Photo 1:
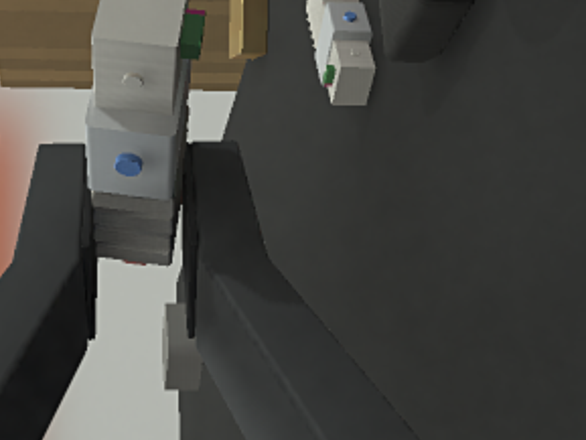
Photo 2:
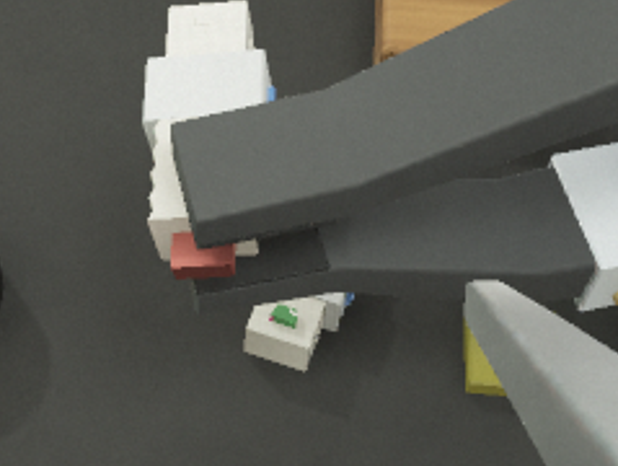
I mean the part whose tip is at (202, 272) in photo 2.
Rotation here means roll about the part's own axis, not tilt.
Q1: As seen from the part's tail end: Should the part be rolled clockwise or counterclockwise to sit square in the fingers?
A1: counterclockwise
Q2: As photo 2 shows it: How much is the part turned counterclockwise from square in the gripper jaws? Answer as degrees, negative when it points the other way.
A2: 9
